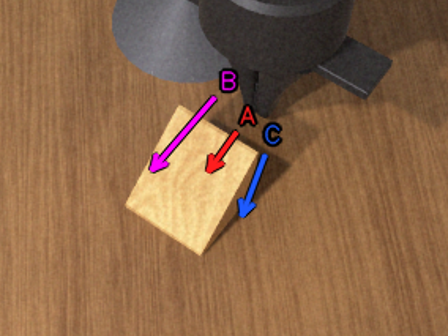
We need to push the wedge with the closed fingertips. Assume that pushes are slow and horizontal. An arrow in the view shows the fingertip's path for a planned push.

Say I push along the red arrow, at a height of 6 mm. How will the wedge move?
It slides along with almost no turn.
